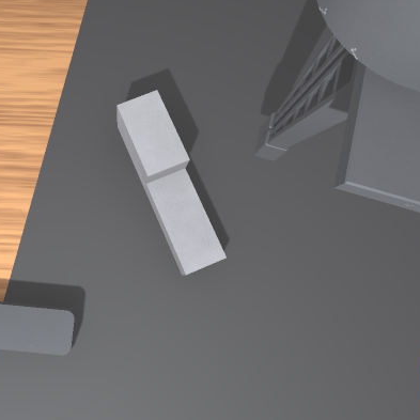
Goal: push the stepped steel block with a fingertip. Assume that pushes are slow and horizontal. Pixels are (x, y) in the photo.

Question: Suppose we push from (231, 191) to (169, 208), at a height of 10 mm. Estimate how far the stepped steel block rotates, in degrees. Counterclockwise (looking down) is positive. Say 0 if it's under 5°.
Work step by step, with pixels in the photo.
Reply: In the photo, it goes mostly left.
The center of mass is at (163, 171).
The push's line passes below the center of mass.
Pushing left, below the center of mass, turns it clockwise.
Answer: -28
